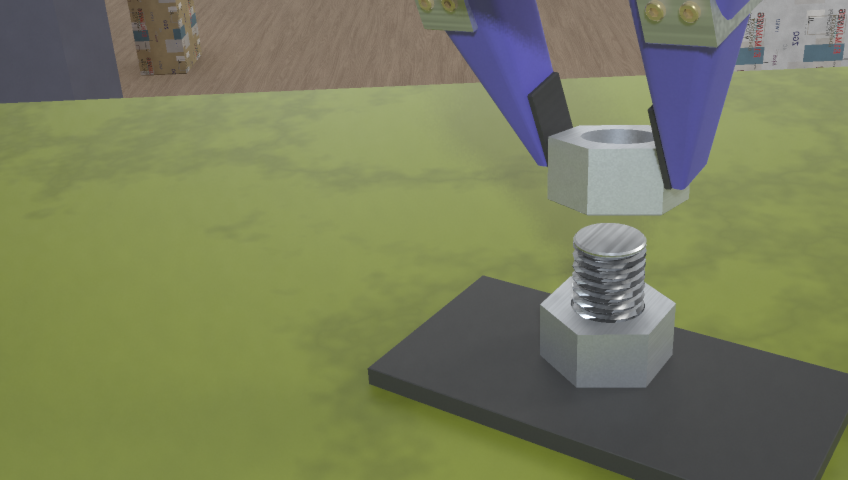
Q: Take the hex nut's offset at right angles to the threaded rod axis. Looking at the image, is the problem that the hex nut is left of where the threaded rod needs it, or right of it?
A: It's right of it.
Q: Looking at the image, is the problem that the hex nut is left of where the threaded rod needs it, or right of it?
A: It's right of it.
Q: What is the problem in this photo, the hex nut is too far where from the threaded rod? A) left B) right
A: B
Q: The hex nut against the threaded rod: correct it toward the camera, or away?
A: toward the camera
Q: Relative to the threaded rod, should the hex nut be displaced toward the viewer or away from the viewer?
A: Toward the viewer
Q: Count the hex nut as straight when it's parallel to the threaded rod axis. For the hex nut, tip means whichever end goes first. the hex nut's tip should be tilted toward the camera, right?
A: no
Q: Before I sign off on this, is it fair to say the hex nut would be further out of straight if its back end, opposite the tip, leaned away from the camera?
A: Yes
